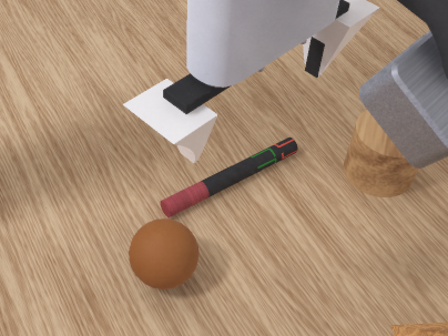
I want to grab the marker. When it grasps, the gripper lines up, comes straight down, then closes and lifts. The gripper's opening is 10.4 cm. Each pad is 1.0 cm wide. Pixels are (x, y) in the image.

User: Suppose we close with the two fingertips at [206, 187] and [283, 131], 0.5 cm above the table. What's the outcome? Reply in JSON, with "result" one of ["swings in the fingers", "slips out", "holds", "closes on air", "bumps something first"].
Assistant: {"result": "bumps something first"}
